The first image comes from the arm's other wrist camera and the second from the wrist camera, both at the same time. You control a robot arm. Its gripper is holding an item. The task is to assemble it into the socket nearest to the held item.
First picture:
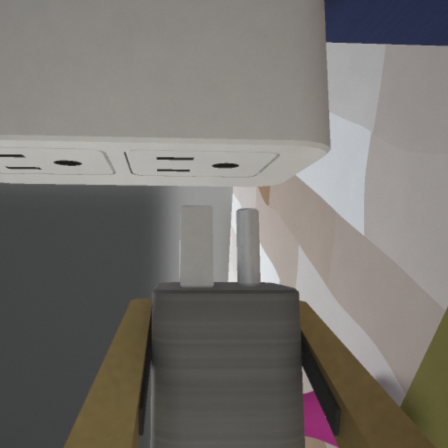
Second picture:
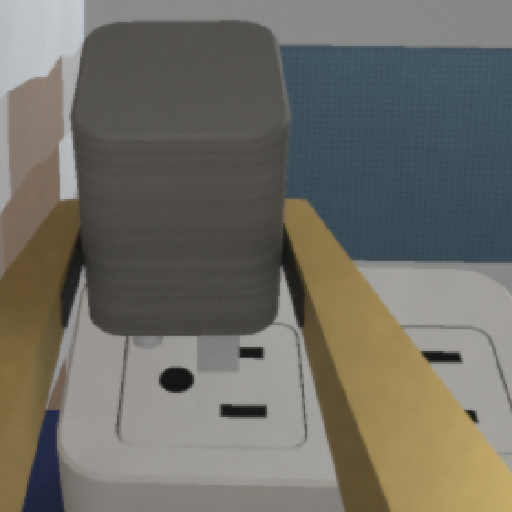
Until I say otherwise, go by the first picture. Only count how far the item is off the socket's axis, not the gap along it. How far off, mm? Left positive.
-5 mm

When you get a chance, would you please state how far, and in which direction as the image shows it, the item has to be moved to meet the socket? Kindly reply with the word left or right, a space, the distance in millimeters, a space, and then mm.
left 5 mm

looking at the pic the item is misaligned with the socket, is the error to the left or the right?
to the right
